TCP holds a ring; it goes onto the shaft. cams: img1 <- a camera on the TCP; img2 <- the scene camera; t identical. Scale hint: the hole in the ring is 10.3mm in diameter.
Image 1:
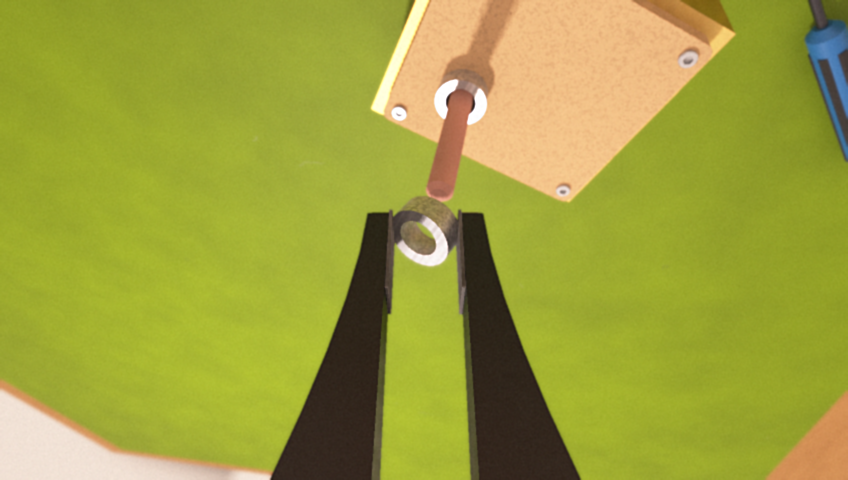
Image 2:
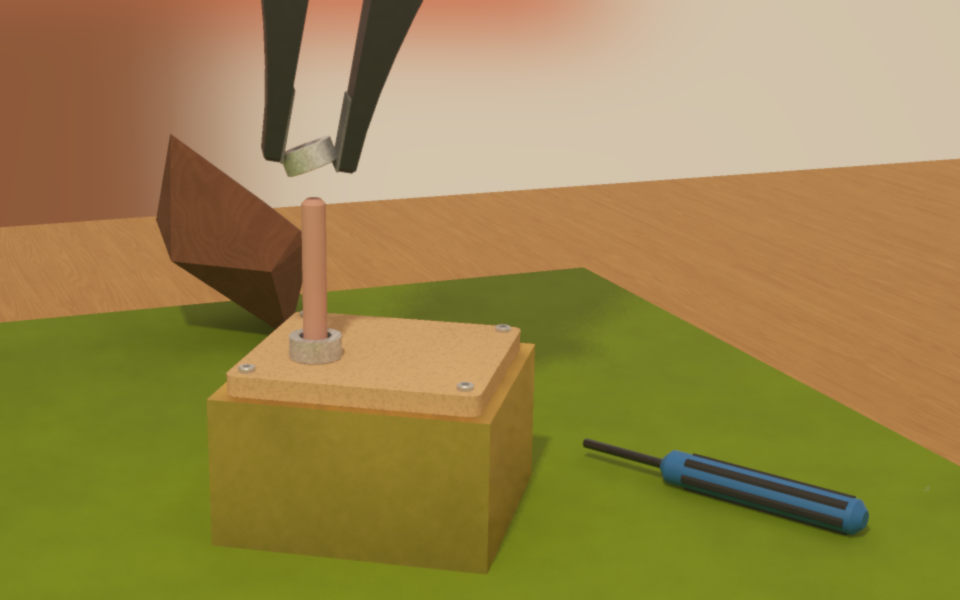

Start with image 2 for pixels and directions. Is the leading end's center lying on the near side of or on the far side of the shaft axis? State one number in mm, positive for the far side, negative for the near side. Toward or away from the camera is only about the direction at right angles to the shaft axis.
-0.6
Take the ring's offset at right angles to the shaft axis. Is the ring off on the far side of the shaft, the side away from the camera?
No
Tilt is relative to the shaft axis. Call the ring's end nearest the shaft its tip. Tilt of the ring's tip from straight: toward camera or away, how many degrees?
Toward, 5.0°
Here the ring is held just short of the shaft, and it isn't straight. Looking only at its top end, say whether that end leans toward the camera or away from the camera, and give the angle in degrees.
Away from the camera, 5.0°
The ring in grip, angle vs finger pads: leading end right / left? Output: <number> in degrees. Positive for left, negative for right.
-30.3
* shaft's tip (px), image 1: (438,195)
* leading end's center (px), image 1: (432,222)
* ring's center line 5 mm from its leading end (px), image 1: (422,233)
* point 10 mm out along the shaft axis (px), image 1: (432,222)
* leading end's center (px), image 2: (313,167)
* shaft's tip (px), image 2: (313,198)
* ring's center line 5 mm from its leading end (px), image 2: (307,151)
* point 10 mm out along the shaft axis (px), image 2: (313,166)
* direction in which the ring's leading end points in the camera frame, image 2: [0.34, 0.91, 0.22]
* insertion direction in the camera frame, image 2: [-0.02, 0.96, 0.27]
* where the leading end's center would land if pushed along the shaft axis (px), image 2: (313,199)
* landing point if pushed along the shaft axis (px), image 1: (438,196)
